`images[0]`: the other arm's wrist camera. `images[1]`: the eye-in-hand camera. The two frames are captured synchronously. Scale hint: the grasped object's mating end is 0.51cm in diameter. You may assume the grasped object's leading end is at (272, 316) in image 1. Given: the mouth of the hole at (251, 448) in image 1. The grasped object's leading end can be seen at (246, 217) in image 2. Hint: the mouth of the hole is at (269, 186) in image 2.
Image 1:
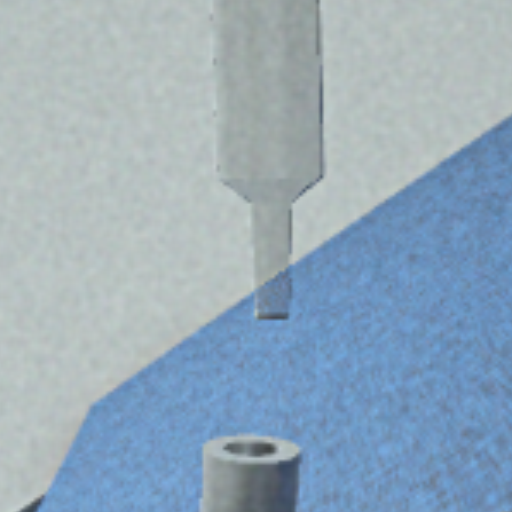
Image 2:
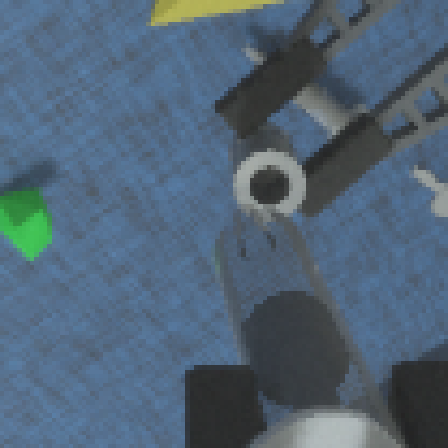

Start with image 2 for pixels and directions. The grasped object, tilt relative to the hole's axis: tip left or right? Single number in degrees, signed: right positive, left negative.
-3
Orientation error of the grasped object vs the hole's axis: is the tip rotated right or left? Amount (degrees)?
left, 3°
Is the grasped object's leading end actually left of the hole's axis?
yes
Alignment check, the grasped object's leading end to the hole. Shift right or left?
right
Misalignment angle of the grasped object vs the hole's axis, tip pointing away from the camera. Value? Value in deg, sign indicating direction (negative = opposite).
-1
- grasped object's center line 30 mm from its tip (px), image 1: (267, 62)
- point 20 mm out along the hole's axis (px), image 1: (256, 279)
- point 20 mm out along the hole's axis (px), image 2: (279, 223)
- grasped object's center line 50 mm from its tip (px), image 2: (295, 350)
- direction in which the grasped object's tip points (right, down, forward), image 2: [-0.03, -0.29, 0.96]
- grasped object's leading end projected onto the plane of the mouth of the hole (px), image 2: (241, 189)
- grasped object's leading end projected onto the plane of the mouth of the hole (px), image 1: (268, 439)
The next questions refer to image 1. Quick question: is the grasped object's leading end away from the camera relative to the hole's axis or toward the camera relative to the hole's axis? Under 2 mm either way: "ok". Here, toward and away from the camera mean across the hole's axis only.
away
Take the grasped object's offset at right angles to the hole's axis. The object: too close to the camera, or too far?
Too far
